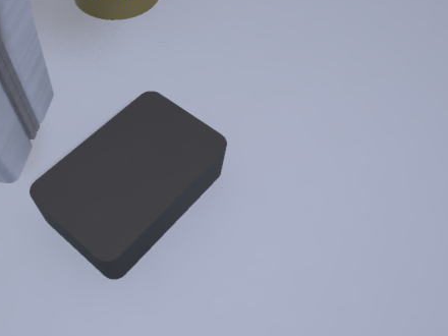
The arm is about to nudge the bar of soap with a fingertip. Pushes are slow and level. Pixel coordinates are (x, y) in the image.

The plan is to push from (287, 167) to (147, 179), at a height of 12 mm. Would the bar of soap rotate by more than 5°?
Yes
